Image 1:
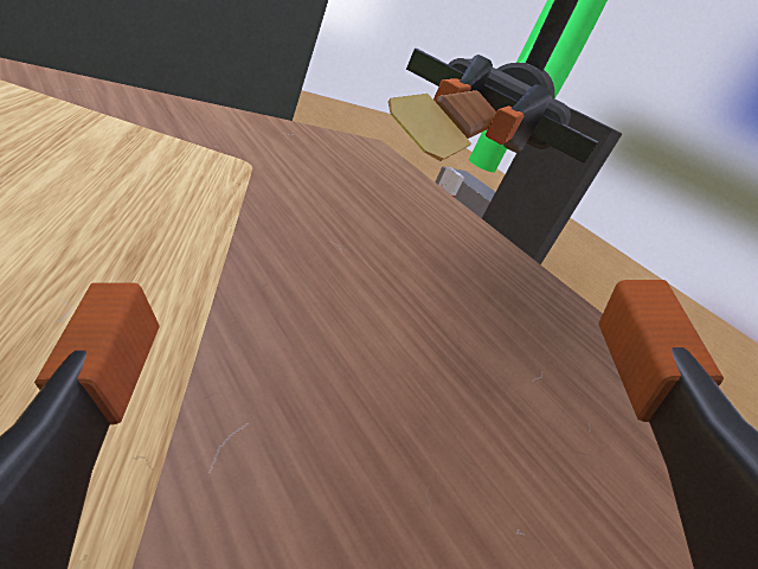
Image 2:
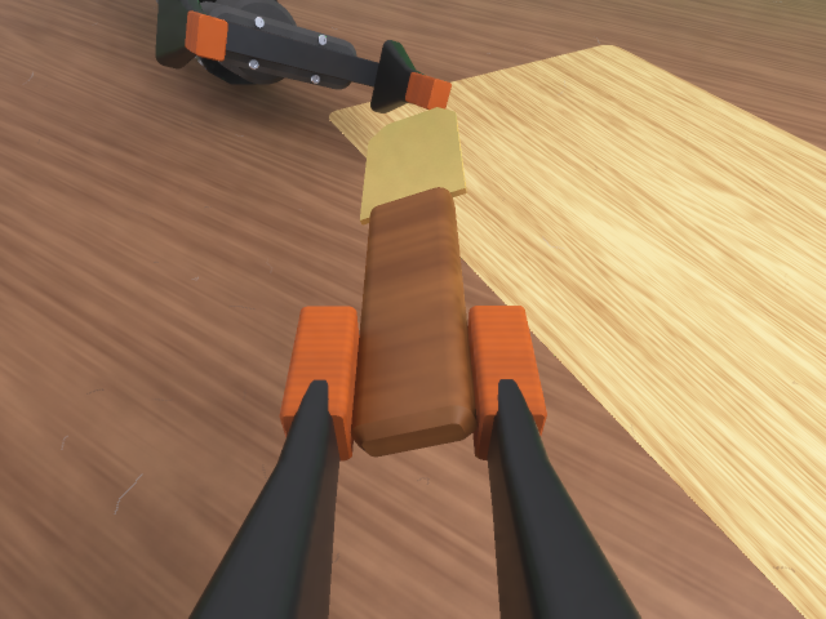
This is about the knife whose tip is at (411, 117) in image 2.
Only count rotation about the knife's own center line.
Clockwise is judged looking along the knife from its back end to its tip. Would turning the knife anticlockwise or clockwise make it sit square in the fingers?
clockwise
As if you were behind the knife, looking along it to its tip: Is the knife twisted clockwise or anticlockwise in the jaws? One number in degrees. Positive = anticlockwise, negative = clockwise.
20
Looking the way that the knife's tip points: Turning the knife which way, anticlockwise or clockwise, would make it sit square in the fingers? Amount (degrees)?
clockwise, 20 degrees
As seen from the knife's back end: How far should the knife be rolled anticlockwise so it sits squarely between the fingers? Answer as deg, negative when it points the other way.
-20
